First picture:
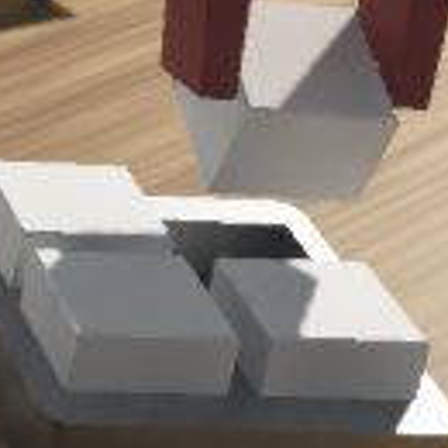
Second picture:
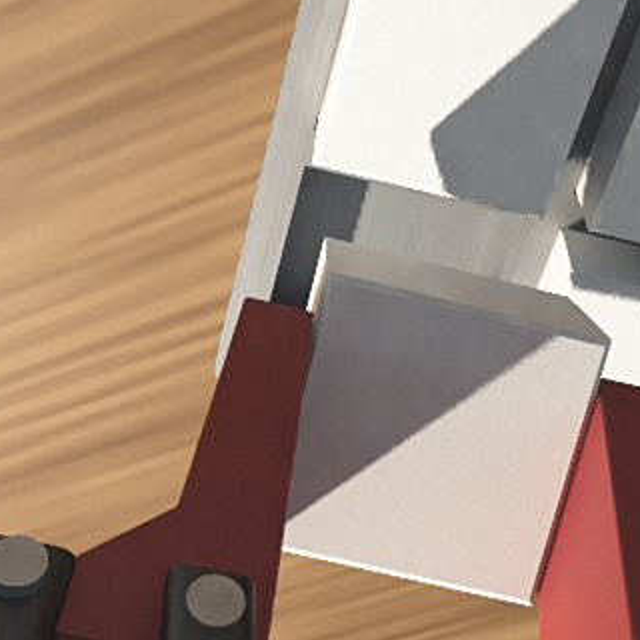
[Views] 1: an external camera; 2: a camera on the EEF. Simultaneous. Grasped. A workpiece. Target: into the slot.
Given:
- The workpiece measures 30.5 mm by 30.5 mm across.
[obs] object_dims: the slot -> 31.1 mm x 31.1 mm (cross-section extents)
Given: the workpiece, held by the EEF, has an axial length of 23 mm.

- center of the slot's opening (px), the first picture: (240, 258)
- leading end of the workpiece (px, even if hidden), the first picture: (260, 142)
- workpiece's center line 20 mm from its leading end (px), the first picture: (297, 69)
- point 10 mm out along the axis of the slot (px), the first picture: (251, 213)
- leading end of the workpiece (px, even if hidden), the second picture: (415, 383)
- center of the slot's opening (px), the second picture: (385, 285)
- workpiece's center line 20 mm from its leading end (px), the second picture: (430, 435)
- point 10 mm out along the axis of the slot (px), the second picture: (385, 323)
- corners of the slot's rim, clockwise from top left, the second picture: (304, 165), (522, 218), (457, 392), (257, 348)
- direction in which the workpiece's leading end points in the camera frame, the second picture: [-0.04, -0.19, 0.98]
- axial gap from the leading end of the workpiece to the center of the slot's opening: 27.1 mm
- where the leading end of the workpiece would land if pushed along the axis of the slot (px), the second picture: (411, 271)
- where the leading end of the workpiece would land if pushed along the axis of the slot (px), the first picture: (232, 265)

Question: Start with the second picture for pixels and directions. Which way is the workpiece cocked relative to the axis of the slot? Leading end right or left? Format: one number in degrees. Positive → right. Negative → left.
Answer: -4

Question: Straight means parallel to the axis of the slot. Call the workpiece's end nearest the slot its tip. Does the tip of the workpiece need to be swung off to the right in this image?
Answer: Yes.

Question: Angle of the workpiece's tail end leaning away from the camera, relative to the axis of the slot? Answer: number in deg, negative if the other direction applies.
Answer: -20

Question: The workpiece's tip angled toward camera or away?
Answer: away

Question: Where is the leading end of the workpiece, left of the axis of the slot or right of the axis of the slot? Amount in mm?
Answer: right, 3.8 mm

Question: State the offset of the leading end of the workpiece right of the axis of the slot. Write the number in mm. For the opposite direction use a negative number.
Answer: 3.8

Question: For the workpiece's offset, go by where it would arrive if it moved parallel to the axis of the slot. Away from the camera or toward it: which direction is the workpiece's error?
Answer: Toward the camera.

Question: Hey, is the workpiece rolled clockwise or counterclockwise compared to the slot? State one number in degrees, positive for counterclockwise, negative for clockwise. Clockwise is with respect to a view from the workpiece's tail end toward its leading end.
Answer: 0

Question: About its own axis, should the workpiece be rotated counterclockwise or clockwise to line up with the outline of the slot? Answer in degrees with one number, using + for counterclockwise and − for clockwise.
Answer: 0
